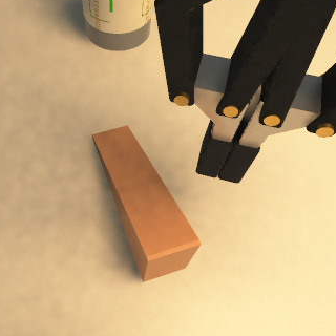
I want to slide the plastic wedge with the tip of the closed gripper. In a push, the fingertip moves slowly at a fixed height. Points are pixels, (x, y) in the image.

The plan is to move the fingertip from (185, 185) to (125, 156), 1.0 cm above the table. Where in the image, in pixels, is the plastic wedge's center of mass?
(143, 207)

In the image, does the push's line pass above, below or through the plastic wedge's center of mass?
Above it

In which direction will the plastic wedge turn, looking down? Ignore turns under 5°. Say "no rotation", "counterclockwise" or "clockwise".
counterclockwise
